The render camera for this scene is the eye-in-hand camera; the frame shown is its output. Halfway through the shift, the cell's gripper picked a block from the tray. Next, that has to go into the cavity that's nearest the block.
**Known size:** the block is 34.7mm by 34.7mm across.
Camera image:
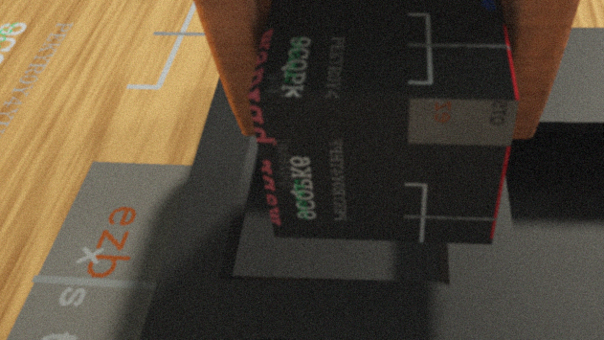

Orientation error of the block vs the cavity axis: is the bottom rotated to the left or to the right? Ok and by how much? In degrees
Left, 1 degree
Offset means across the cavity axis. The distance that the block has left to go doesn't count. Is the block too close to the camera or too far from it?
Too close
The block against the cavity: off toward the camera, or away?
toward the camera
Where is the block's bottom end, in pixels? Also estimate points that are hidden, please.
(384, 160)
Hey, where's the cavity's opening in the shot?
(340, 189)
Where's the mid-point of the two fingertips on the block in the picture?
(385, 120)
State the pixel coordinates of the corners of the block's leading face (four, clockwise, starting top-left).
(301, 94), (472, 97), (487, 243), (278, 236)
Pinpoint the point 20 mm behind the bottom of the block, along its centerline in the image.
(384, 77)
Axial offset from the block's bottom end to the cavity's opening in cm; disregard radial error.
1.32 cm
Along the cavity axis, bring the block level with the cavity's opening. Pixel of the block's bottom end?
(385, 205)
